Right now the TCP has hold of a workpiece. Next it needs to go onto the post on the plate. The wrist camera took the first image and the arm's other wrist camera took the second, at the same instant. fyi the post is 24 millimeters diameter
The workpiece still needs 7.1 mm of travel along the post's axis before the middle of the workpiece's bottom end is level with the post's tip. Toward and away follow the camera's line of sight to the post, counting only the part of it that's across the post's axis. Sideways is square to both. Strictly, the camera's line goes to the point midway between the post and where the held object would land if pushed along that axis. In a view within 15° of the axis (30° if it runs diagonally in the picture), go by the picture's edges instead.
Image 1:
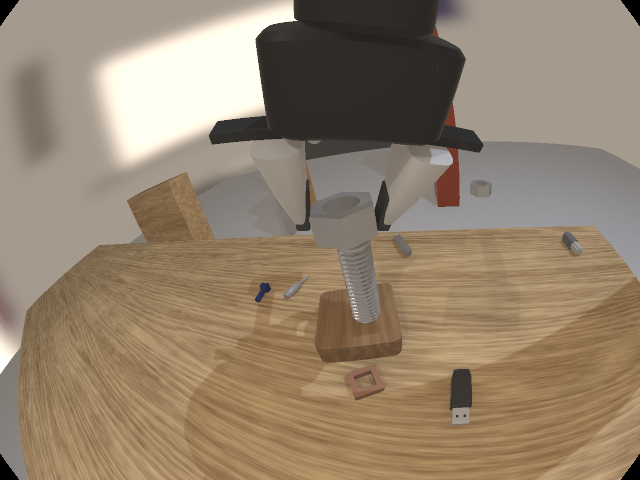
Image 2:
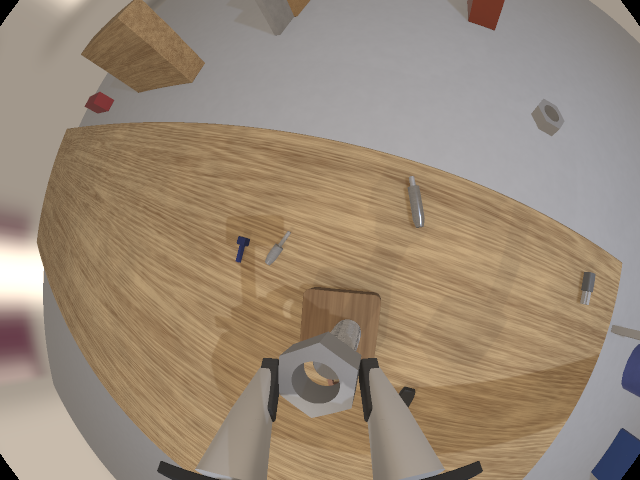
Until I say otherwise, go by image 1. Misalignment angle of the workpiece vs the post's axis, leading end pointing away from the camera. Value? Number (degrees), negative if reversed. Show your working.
If it were straight, the workpiece would be seen about 62° from end-on
It's seen about 62° from end-on
Its rear end leans 62 - 62 = 0°
Final answer: 0
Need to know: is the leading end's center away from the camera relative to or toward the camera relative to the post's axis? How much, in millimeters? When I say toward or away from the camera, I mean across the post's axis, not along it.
0.0 mm
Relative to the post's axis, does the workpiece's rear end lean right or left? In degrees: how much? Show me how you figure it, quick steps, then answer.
Leading end at (346, 232)
20 mm back along its center line: (340, 204)
If it were straight, that would be at (340, 204)
The difference has a component of 0.0 px left
At about 1.63 px/mm, that's 0.0 / 1.63 = 0.0 mm
Its rear end leans asin(0.0 / 20) = 0° that way
Final answer: 0 deg
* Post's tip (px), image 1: (352, 240)
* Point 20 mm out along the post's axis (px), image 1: (346, 213)
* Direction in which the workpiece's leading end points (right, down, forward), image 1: [0.24, 0.85, 0.48]
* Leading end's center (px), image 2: (324, 367)
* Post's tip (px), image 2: (331, 363)
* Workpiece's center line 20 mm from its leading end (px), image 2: (315, 383)
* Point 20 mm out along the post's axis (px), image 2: (323, 377)
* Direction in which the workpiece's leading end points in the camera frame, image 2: [0.24, 0.11, 0.96]
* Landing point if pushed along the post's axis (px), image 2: (327, 362)
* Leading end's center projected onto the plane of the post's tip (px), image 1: (348, 241)
